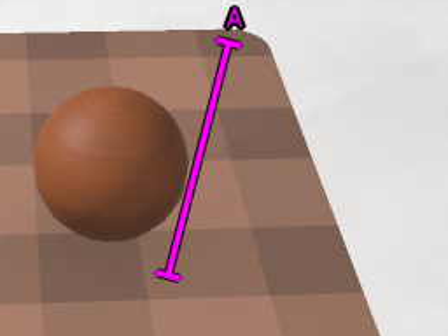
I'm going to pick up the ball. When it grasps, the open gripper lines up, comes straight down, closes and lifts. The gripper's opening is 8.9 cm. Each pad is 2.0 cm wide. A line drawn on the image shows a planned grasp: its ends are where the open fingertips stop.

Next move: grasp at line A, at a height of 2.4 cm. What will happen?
It slips out as the fingers close.
